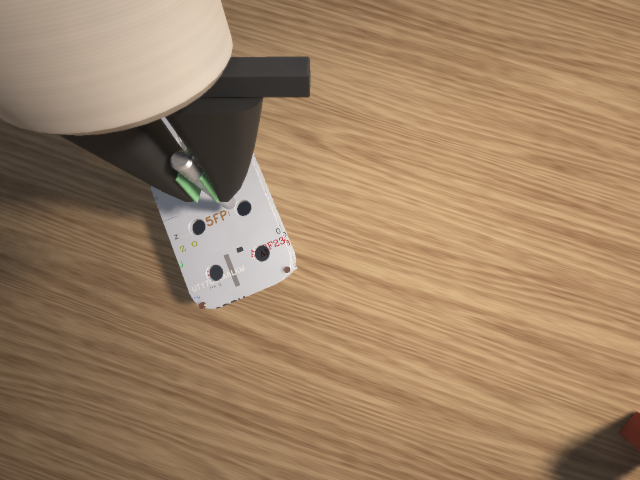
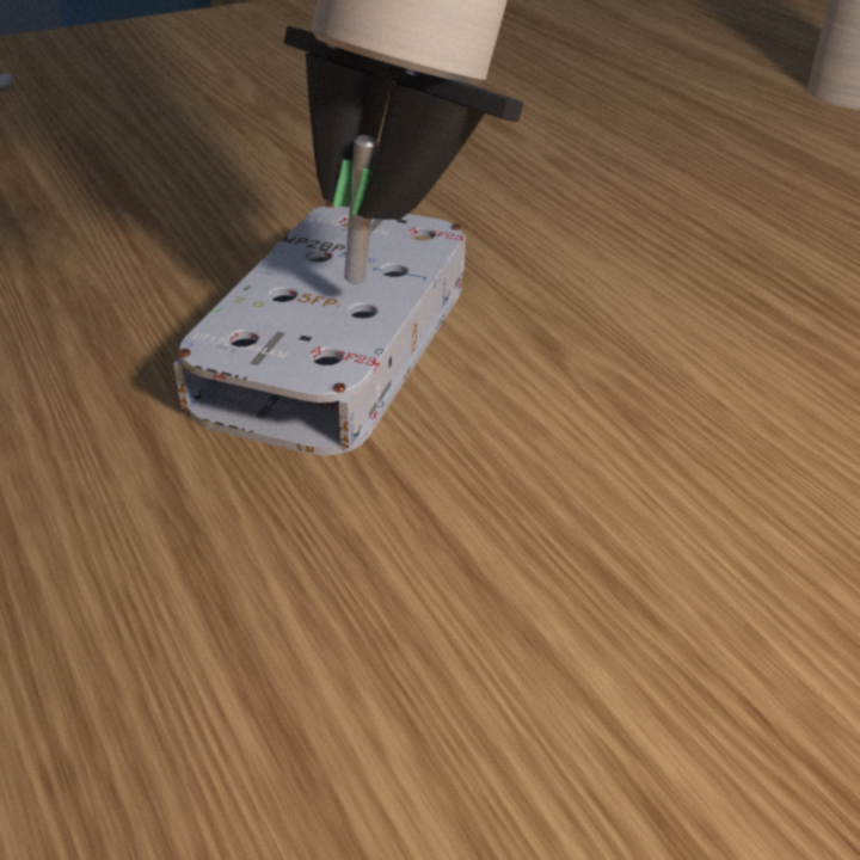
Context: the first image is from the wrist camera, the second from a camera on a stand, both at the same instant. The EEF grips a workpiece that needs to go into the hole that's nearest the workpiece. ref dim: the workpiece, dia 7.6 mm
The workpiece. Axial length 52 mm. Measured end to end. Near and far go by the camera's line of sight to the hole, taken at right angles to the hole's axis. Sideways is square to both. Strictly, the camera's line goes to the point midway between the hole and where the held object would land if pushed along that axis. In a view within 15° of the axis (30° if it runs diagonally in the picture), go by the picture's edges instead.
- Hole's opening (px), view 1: (242, 207)
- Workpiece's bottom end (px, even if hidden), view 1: (229, 203)
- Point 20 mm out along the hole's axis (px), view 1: (229, 199)
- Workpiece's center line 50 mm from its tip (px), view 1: (182, 161)
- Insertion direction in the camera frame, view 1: [0.01, 0.07, 1.00]
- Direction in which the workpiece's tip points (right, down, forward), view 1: [-0.07, 0.14, 0.99]
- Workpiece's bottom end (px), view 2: (354, 279)
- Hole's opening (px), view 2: (362, 310)
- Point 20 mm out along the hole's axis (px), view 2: (361, 259)
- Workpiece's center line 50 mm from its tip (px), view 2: (366, 143)
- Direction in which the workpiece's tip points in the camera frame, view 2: [-0.12, 0.78, 0.62]
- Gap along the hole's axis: 11 mm
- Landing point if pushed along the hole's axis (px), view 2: (355, 306)
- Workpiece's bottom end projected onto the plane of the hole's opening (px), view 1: (236, 207)

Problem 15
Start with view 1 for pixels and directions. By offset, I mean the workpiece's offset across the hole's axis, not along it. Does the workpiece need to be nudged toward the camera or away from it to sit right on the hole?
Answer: Toward it

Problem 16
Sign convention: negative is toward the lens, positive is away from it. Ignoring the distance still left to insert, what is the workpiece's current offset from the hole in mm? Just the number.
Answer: 3

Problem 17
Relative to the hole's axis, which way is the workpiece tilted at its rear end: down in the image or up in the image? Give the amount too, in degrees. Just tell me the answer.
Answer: Up, 5 deg

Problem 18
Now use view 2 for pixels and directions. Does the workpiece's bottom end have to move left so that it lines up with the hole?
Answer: No
